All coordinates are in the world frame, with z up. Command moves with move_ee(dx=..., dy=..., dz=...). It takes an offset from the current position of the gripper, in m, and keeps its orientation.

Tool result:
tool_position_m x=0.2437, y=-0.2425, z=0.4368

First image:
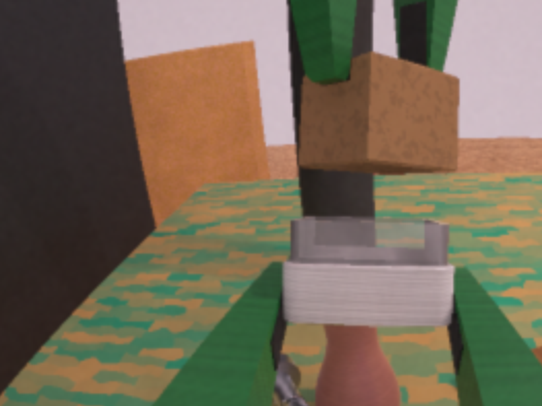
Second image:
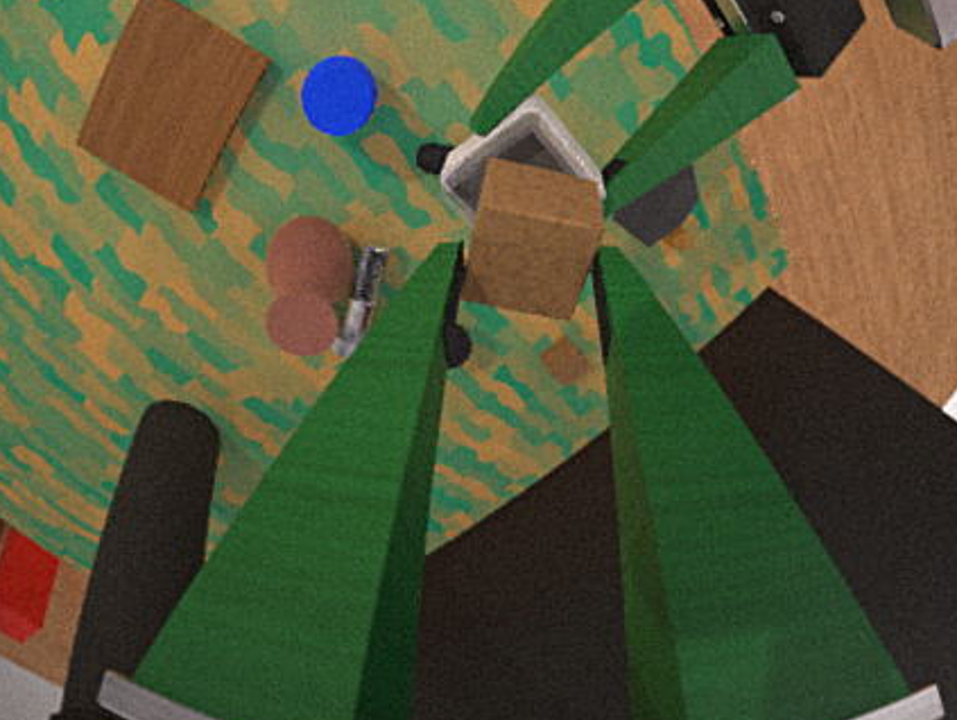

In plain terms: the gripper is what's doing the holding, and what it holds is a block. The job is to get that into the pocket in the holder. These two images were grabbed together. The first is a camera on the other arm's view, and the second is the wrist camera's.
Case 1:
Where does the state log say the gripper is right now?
x=0.2437, y=-0.2425, z=0.4368
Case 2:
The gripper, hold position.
move_ee(dx=0.0000, dy=0.0000, dz=0.0000)
